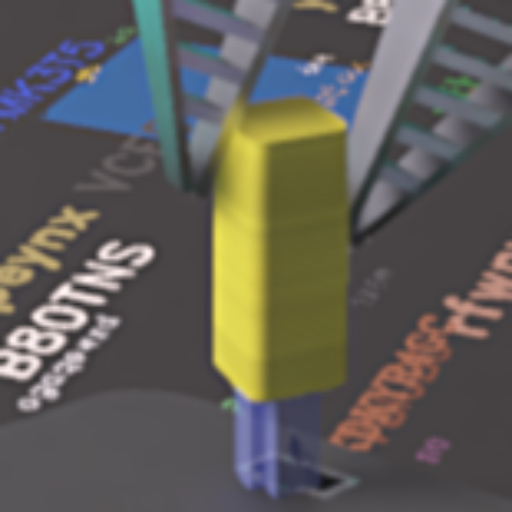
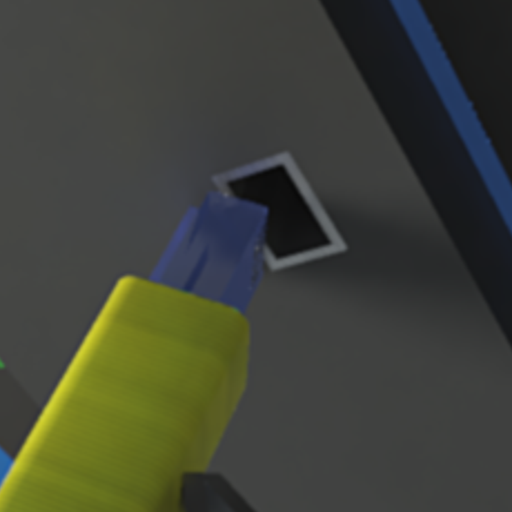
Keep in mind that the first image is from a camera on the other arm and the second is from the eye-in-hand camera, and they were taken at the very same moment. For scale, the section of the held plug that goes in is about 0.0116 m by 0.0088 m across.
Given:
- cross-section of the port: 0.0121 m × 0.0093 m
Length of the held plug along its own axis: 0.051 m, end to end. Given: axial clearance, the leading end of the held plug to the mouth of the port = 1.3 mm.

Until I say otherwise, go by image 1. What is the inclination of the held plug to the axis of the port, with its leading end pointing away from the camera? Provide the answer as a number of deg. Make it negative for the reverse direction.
10
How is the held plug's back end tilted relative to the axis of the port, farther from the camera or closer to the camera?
closer
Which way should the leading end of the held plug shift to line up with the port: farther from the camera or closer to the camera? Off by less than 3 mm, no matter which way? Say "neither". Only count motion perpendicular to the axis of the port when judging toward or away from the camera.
farther
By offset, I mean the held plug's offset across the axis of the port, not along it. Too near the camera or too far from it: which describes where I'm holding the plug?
Too near the camera.
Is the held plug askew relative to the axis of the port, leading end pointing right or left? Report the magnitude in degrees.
6 degrees right
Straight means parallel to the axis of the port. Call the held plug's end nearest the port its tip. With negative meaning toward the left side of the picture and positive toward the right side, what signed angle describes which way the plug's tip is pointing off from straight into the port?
+6°
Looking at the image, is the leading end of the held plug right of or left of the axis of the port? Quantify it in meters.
0.0025 m left
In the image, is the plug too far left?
Yes
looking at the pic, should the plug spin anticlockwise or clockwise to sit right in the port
anticlockwise
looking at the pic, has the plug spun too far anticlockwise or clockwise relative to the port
clockwise
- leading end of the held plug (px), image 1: (279, 474)
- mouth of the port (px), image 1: (297, 474)
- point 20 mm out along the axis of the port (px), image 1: (315, 334)
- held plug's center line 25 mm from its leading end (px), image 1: (280, 305)
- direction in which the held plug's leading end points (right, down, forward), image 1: [0.00, 0.96, 0.30]
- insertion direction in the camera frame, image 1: [-0.12, 0.99, 0.12]
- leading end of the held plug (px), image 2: (237, 233)
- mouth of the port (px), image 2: (279, 213)
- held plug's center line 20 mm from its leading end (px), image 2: (166, 367)
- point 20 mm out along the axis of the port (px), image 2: (246, 341)
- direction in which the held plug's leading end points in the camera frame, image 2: [0.43, -0.73, 0.53]
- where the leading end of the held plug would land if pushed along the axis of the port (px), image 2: (239, 225)
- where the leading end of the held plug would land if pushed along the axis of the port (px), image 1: (278, 483)
